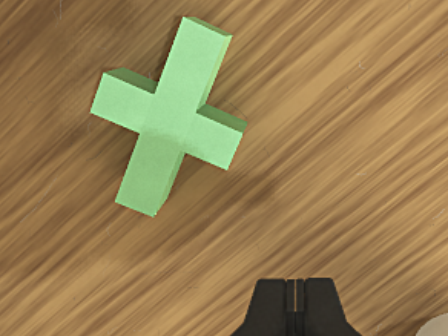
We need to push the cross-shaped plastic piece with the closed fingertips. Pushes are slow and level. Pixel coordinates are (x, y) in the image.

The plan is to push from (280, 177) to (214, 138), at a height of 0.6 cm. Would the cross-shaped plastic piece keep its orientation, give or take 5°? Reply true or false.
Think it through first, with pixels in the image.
In the image, it goes mostly left.
The center of mass is at (174, 117). Projected to the push's height, it's at (177, 114).
The push's line passes through the center of mass.
Pushing left, through the center of mass, slides it with almost no turn.
Answer: true
